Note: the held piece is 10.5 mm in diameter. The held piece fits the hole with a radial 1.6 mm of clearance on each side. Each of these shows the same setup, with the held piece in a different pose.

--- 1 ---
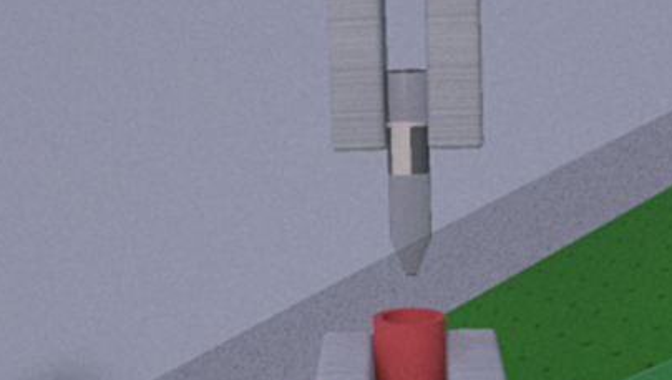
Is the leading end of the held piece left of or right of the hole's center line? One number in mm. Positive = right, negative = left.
1.0

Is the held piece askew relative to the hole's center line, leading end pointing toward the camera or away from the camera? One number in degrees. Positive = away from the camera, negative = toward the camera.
-1

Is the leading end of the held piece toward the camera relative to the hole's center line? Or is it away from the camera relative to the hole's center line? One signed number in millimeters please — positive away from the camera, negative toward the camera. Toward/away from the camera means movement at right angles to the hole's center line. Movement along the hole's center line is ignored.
4.0

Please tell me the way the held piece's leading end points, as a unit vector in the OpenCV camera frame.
[0.03, 0.97, 0.22]

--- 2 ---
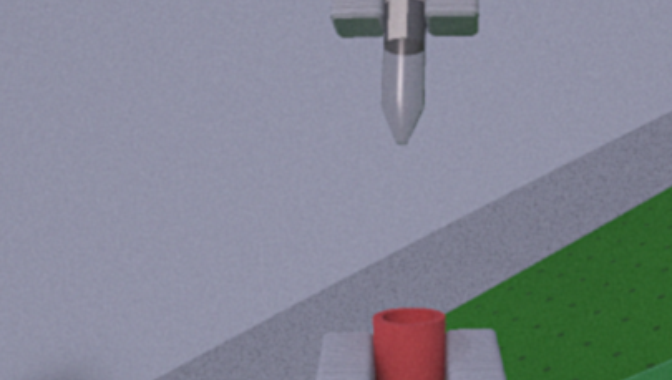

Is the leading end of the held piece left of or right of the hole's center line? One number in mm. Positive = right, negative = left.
-0.7

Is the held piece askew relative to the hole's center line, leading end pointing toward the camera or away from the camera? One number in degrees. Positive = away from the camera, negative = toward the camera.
-19

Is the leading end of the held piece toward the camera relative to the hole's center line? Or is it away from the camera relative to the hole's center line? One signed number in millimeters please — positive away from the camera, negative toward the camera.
-2.4

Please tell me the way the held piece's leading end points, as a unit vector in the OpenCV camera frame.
[-0.03, 0.99, -0.10]

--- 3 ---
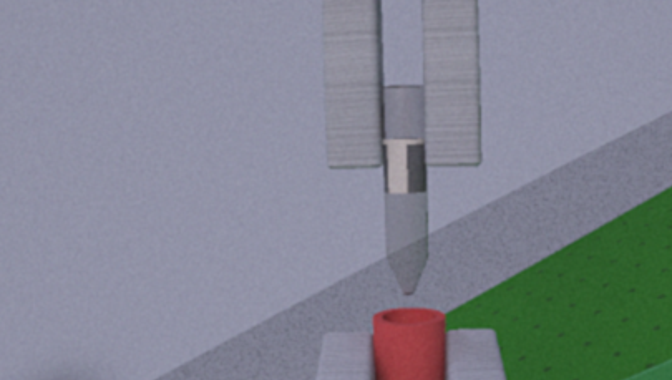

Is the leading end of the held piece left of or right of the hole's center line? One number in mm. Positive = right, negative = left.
0.0

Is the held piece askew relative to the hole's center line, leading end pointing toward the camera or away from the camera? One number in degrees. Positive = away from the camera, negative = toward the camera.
0

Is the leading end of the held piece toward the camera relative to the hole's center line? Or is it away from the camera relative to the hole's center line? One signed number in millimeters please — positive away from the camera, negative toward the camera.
0.0

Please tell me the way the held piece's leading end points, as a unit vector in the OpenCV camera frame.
[0.03, 0.97, 0.24]
